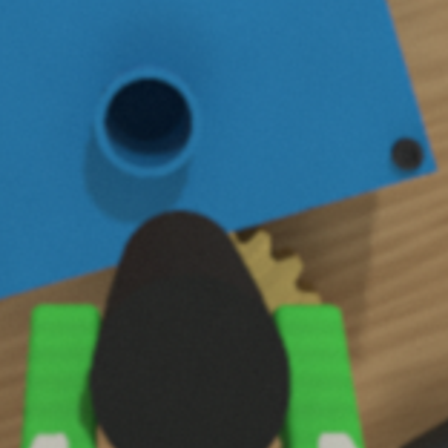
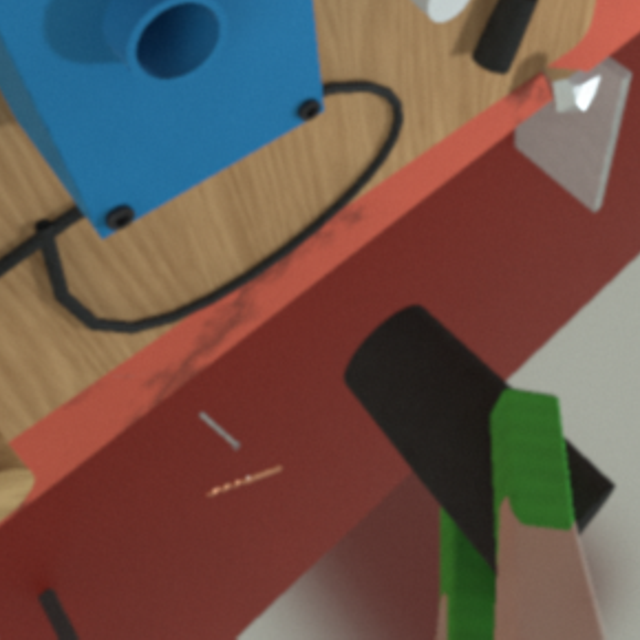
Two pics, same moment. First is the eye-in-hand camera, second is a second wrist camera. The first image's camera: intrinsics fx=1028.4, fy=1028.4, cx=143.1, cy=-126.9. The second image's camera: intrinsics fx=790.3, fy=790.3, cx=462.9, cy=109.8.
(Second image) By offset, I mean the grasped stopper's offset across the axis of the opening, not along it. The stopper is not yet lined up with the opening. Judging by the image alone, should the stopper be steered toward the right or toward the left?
Toward the right
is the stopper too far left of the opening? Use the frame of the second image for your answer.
yes
